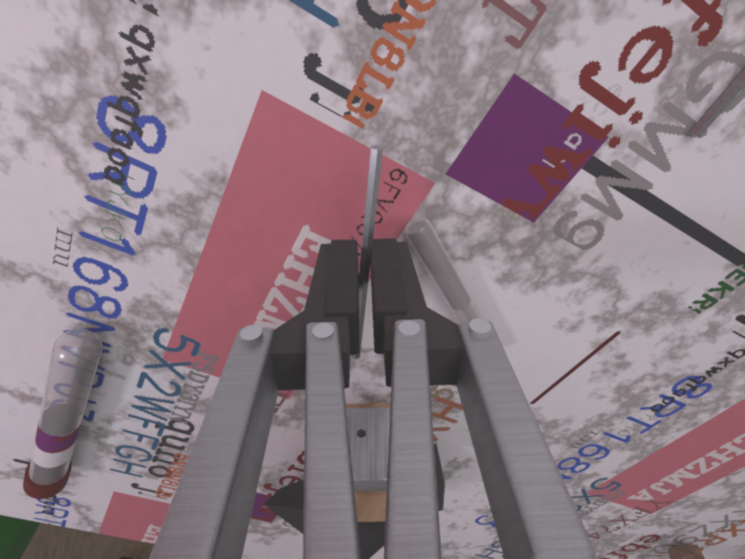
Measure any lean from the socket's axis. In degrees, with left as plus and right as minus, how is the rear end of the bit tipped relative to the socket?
-7°
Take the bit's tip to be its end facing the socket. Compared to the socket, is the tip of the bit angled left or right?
Left.
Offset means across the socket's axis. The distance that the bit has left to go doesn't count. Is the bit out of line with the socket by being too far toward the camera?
No
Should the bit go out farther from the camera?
No
